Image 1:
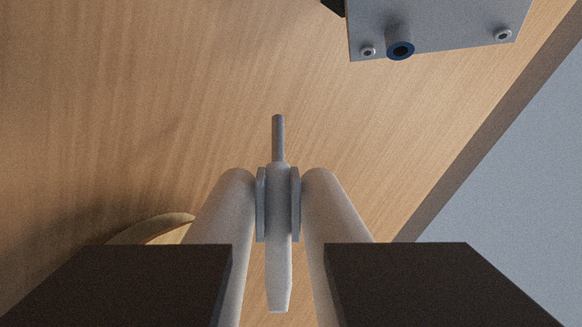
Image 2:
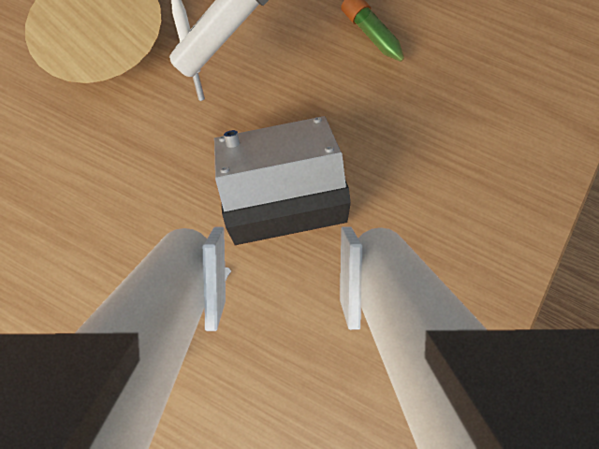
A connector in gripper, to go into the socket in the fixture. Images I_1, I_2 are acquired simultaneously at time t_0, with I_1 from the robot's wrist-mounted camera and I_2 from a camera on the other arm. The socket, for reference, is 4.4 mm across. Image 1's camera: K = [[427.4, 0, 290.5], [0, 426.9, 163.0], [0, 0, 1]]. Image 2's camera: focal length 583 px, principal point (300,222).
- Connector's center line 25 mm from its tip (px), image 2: (191,60)
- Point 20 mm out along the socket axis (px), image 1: (410,110)
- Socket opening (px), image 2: (230,133)
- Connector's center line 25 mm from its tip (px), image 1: (278,188)
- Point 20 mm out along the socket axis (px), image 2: (222,100)
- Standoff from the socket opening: 8.1 mm
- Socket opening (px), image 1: (400,51)
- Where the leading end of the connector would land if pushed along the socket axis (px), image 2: (205,112)
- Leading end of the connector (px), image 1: (277,116)
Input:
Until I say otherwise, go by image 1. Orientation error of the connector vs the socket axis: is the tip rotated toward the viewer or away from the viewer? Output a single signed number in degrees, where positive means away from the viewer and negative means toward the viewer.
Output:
0
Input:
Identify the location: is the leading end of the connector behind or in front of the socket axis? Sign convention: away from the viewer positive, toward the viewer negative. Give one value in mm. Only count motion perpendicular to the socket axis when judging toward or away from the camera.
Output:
15.7
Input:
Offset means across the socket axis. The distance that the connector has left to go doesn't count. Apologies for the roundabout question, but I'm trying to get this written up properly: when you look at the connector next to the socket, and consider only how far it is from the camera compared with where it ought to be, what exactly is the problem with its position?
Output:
It's too far from the camera
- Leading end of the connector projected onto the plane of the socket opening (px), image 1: (277,95)
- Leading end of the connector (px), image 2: (202,99)
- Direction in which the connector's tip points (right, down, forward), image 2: [0.15, 0.82, 0.55]
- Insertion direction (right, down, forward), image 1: [-0.02, -0.90, 0.44]
